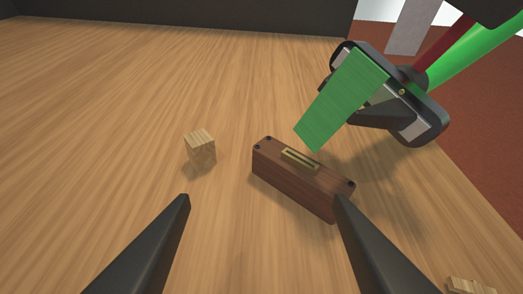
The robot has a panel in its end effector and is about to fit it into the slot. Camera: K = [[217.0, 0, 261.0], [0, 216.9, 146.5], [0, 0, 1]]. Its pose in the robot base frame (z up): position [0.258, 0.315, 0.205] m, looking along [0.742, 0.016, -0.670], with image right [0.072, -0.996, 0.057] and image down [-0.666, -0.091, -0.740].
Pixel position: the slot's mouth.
[299, 158]

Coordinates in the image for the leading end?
[303, 140]

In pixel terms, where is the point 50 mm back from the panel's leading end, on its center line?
[333, 105]

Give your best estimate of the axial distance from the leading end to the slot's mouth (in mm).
17.0 mm

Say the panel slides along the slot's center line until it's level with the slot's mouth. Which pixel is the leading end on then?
[300, 153]

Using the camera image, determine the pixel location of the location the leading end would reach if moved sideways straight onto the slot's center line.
[302, 146]

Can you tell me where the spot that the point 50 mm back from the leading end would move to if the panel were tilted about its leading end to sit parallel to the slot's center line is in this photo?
[314, 96]

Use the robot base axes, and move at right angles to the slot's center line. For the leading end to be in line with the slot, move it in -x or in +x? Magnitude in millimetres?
-x, 8.4 mm

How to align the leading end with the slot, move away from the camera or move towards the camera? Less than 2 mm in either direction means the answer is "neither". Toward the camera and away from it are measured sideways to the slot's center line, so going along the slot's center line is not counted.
Towards

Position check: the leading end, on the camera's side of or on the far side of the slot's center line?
Far side

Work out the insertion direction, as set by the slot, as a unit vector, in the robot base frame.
[0.00, 0.00, -1.00]

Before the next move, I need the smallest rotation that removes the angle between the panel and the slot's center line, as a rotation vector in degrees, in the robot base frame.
[-19, 7, 0]

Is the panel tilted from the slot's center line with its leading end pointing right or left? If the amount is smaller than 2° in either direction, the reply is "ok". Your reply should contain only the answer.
Left

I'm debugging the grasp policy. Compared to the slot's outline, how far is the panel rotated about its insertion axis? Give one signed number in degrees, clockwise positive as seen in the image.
10°

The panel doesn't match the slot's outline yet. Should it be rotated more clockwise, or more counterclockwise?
It should be rotated more counterclockwise.

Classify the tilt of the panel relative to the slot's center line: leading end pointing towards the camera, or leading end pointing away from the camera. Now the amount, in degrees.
Away, 3°

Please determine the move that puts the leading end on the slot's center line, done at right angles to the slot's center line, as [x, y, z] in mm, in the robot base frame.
[-8.4, 1.4, 0.0]
